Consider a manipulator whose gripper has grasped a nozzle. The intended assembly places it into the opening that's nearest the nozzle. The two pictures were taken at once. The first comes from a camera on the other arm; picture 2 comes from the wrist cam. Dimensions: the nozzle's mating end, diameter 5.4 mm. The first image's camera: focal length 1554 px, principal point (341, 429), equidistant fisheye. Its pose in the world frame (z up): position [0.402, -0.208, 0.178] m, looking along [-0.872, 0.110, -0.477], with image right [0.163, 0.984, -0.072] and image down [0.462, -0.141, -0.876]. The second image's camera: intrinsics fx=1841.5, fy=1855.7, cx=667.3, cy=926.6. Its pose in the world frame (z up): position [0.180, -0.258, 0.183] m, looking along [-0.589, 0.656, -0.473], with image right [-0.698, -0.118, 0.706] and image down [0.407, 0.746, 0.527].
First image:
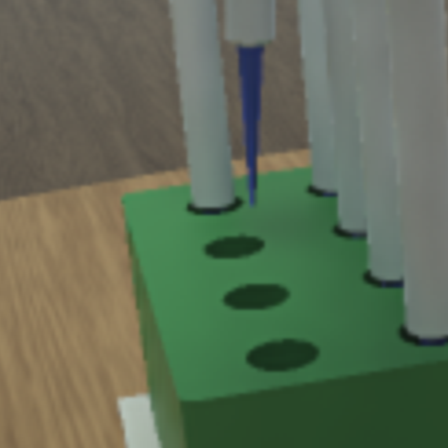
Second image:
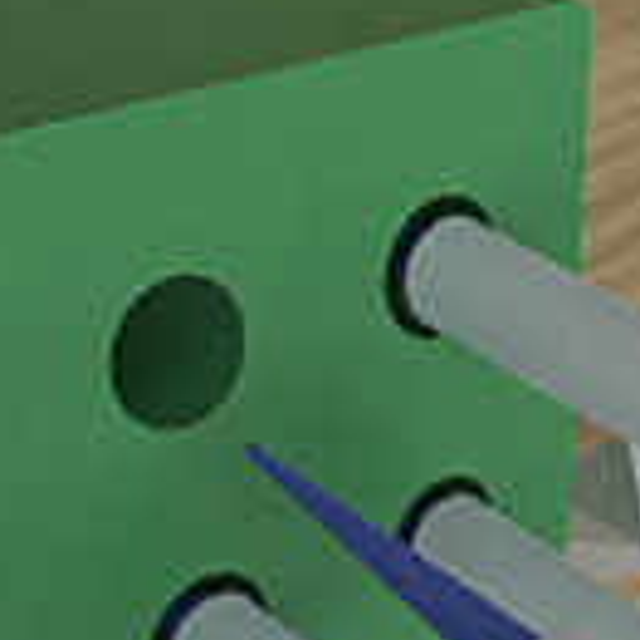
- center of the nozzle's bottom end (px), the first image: (252, 205)
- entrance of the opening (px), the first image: (233, 247)
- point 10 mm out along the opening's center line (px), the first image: (229, 202)
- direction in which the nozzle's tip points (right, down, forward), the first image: [-0.01, 0.89, 0.46]
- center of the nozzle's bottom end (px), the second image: (249, 449)
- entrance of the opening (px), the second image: (179, 354)
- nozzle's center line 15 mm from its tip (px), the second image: (366, 542)
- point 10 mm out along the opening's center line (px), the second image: (252, 402)
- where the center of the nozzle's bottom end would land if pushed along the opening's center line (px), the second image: (189, 407)
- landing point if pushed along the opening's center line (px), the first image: (256, 243)

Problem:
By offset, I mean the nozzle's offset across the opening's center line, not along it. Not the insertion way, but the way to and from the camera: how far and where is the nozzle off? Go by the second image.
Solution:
4 mm too far from the camera

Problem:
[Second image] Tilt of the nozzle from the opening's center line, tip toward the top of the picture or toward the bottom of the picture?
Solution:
up

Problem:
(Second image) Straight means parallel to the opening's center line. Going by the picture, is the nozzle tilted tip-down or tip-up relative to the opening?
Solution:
tip-up

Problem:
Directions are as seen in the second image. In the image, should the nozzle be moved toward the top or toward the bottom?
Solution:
Top

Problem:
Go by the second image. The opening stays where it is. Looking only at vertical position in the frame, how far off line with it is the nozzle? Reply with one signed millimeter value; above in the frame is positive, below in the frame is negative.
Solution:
-3 mm

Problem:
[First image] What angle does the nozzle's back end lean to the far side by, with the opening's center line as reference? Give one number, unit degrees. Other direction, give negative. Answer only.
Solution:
1

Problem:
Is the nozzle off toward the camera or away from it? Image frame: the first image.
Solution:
away

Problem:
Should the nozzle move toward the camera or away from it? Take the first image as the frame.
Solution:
toward
